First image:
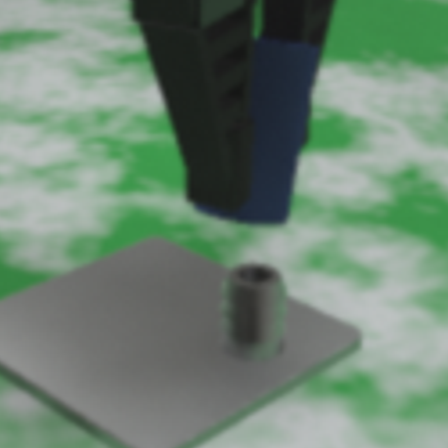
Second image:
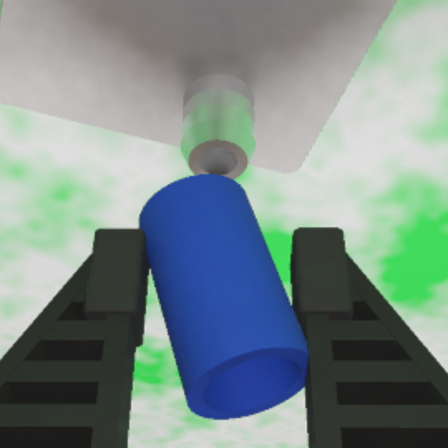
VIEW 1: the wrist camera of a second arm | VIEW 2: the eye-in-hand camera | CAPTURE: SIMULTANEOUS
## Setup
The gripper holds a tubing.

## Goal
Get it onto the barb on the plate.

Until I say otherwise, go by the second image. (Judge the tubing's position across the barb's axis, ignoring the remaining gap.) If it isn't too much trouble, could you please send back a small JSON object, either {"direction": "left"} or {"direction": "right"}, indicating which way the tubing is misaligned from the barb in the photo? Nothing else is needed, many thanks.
{"direction": "left"}
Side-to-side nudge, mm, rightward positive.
4.1 mm
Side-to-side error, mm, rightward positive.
-4.1 mm
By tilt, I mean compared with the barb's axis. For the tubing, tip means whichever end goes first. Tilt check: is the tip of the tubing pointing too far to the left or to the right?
left
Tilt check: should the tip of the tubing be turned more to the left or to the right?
right
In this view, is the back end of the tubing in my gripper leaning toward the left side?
No
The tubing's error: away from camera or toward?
Toward the camera.
